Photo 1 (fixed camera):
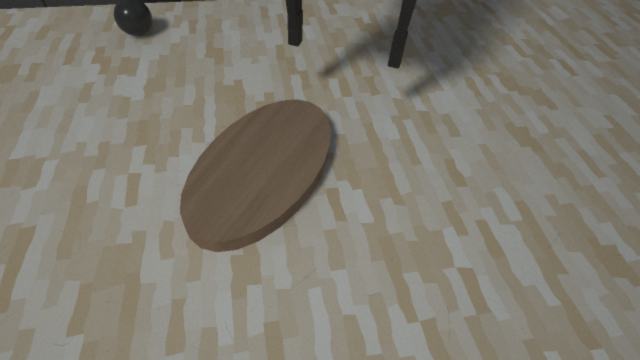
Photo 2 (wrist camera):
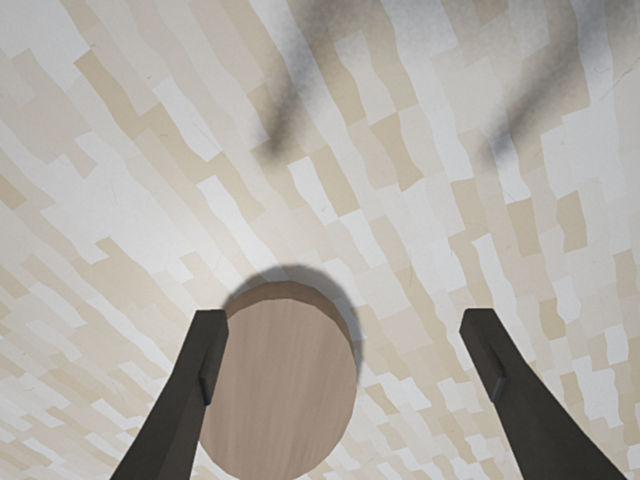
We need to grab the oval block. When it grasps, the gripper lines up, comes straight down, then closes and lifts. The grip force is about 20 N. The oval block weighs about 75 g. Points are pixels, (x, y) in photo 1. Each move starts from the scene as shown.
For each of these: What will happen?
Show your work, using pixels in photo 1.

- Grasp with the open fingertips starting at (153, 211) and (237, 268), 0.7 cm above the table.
Way in: clear.
The fingers overlap it by 0.6 cm from their tips.
They only catch its edge, so the first finger pushes it aside.
Answer: A finger catches its edge, and pushes it aside.

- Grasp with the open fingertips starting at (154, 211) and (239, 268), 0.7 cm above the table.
Way in: clear.
The fingers overlap it by 0.6 cm from their tips.
They only catch its edge, so the first finger pushes it aside.
Answer: A finger catches its edge, and pushes it aside.
